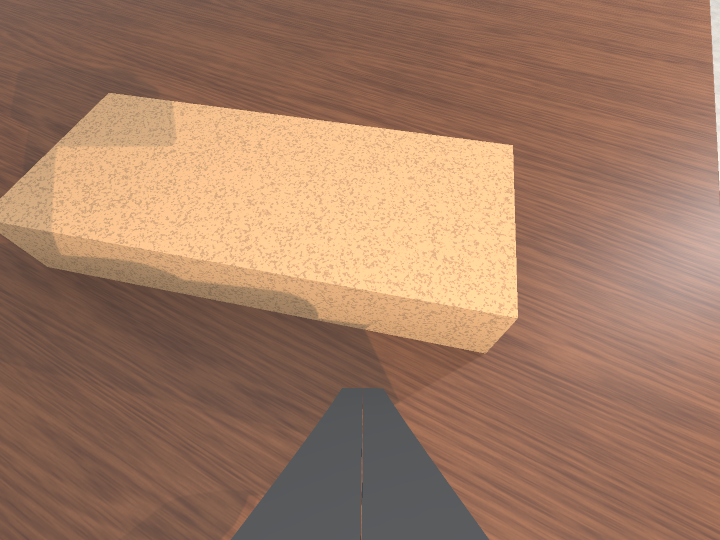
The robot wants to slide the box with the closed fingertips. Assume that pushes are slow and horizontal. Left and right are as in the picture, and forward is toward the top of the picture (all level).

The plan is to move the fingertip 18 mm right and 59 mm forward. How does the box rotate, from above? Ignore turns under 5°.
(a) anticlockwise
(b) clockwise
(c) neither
a
